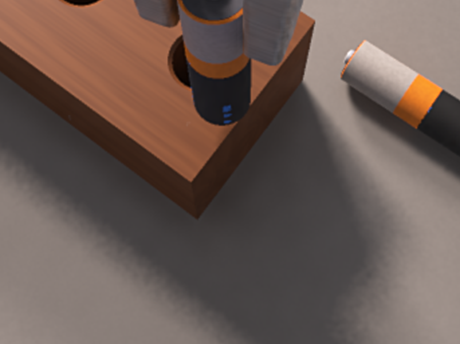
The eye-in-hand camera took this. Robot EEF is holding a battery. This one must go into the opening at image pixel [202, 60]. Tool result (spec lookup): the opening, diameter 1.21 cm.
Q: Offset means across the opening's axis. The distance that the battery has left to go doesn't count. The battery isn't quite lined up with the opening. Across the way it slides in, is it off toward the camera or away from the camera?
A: toward
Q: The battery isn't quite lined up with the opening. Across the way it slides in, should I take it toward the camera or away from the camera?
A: away
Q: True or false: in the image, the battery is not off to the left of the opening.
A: True
